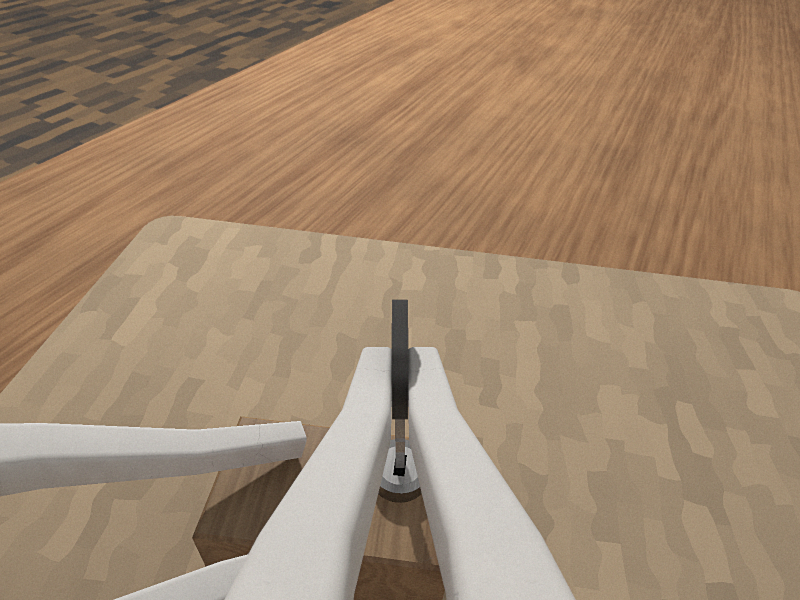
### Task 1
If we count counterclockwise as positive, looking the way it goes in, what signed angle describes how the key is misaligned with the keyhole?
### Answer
6°

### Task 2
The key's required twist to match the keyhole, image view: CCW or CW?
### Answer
CW

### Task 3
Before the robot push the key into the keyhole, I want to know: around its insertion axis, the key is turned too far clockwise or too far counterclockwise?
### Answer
Too far counterclockwise

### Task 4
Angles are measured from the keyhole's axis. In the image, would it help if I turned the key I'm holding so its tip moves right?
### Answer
No

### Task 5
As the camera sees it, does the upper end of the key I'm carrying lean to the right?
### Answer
No

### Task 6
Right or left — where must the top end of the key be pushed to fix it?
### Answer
It must be pushed to the right.
